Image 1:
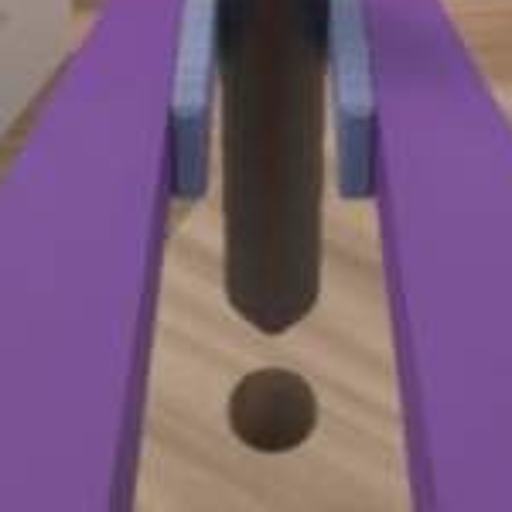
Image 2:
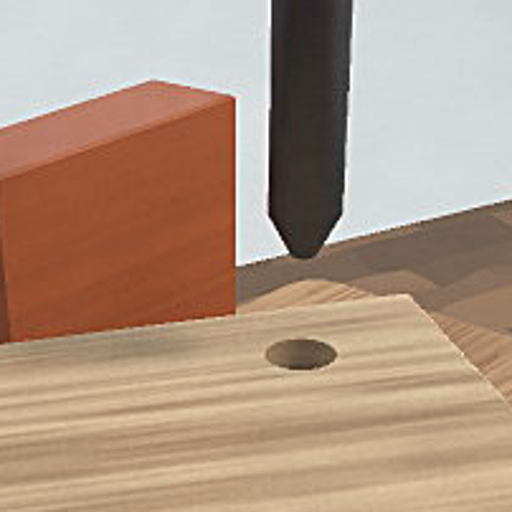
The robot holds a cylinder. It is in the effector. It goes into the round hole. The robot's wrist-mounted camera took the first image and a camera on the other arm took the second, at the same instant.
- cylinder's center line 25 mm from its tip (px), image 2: (310, 39)
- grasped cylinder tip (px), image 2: (303, 254)
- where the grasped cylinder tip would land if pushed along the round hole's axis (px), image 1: (272, 408)
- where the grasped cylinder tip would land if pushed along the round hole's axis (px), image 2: (300, 354)
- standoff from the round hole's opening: 13.3 mm
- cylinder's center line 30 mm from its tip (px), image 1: (273, 87)
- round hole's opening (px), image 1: (272, 408)
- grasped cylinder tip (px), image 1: (272, 321)
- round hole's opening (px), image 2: (300, 354)
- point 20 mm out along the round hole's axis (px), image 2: (305, 200)
